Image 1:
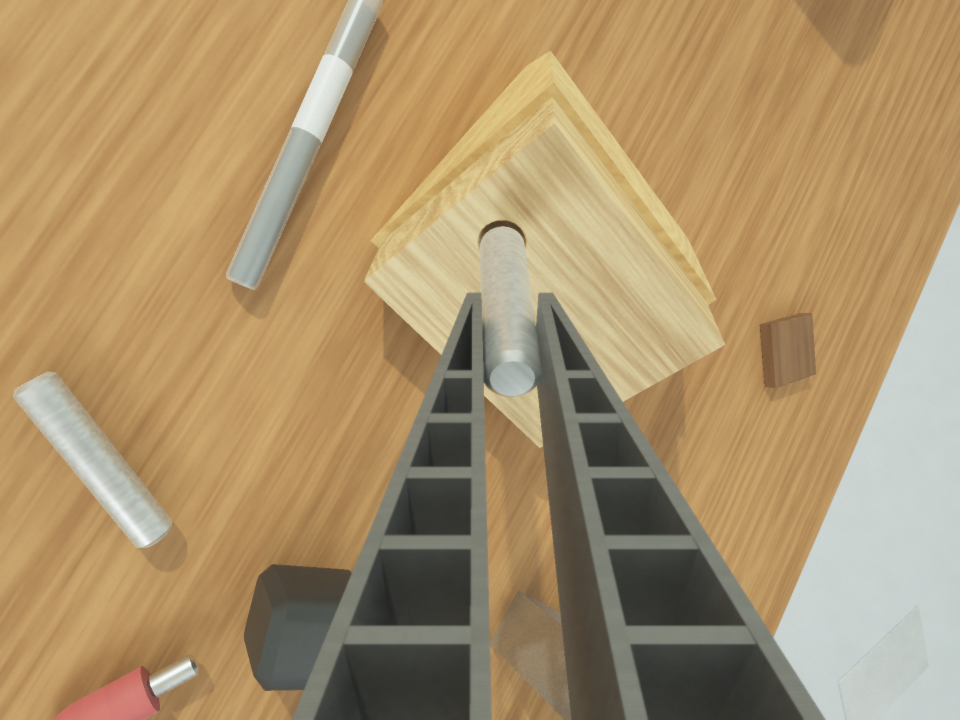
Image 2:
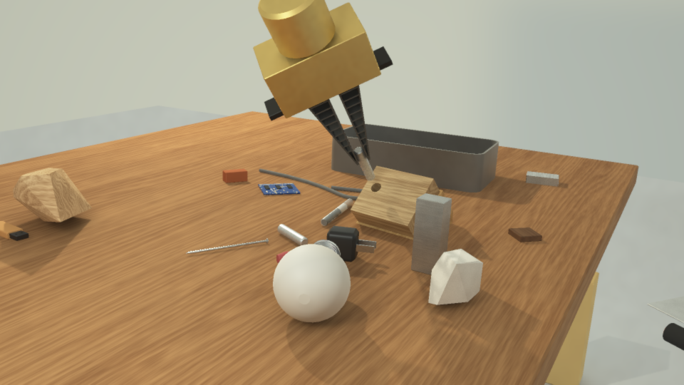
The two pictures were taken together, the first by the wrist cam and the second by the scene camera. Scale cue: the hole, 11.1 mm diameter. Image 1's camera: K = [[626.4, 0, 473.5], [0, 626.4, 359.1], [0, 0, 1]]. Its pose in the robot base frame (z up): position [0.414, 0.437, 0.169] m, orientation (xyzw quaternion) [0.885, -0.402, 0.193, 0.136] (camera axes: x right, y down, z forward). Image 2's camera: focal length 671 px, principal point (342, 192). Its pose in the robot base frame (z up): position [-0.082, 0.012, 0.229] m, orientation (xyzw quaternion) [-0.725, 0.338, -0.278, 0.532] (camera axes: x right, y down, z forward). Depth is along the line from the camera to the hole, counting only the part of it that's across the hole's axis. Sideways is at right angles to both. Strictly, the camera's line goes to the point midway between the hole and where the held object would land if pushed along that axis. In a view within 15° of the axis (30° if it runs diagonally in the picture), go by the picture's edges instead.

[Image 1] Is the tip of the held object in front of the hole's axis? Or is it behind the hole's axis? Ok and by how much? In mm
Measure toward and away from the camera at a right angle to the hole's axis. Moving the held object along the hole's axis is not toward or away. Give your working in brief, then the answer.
Image 1: leading end at (501, 244), hole at (501, 243)
Image 2: leading end at (371, 177), hole at (375, 187)
Let g be the gap along the axis, d the offset away from image 1's camera, and s the offset to the right in image 1
s ≈ 0.0 mm
In image 1 it looks 0.2 mm out along the axis: 0.43 g + 0.9 d = 0.2
In image 2 it looks 11.0 mm out along the axis: 0.68 g - 0.73 d - 0.11 s = 11.0
Solving: g = 10.8 mm, d = -5.0 mm
Final answer: In front, 5.0 mm

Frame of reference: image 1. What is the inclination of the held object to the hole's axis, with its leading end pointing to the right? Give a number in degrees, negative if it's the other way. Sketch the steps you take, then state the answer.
Leading end at (501, 244)
30 mm back along its center line: (508, 323)
If it were straight, that would be at (494, 319)
The difference has a component of 13.8 px to the right
At about 5.74 px/mm, that's 13.8 / 5.74 = 2.4 mm
Its back end leans asin(2.4 / 30) = 5° that way, so its leading end points to the left
Final answer: -5

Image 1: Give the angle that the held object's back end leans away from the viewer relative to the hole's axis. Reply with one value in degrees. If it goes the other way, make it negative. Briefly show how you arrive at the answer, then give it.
If it were straight, the held object would be seen about 25° from end-on
It's seen about 27° from end-on
Its back end leans 27 - 25 = 2° away from the viewer, so its leading end points toward the viewer
Final answer: 2
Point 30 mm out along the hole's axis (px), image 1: (495, 310)
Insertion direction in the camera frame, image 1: [0.08, -0.58, 0.81]
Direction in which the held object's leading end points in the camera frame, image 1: [0.00, -0.60, 0.80]
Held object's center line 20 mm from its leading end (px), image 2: (365, 165)
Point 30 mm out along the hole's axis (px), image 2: (365, 170)
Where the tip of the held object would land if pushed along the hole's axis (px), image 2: (374, 184)
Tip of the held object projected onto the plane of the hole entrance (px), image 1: (504, 223)
